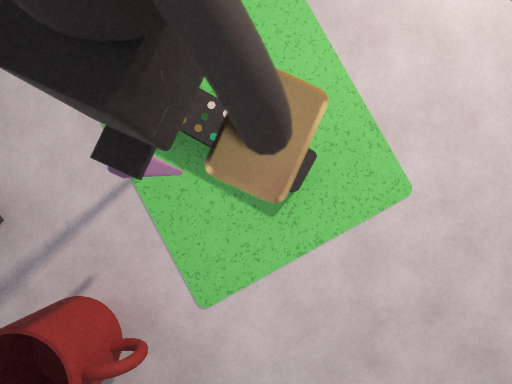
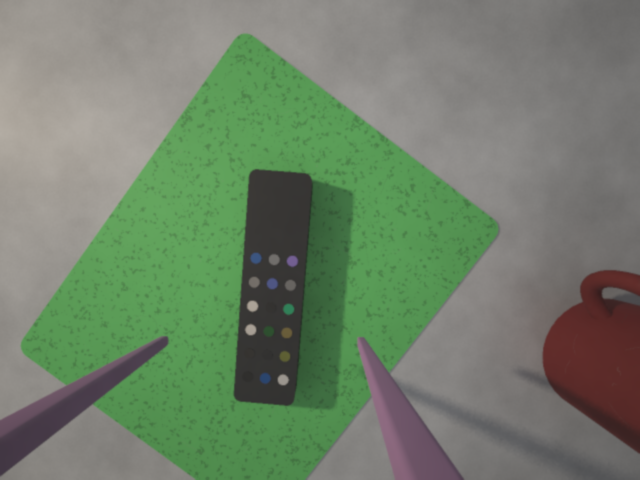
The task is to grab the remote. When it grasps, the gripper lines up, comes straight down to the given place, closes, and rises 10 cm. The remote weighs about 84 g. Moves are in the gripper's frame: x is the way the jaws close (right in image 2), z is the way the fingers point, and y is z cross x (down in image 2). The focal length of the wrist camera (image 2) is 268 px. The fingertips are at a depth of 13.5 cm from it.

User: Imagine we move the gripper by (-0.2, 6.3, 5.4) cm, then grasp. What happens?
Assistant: A finger catches its edge, and pushes it aside.

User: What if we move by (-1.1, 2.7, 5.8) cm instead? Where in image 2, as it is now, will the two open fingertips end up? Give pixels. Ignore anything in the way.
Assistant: (200, 343) and (332, 343)

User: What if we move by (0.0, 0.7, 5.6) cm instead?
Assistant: (213, 317) and (347, 317)
